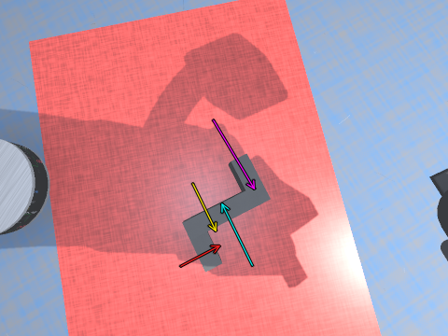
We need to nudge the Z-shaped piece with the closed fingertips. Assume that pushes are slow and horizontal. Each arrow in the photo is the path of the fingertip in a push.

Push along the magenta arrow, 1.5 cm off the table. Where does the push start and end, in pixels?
From (213, 120) to (254, 188)

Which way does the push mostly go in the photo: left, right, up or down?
down

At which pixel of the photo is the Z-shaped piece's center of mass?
(225, 210)

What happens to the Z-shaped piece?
It slides, and turns clockwise by about 35° (seen from above).
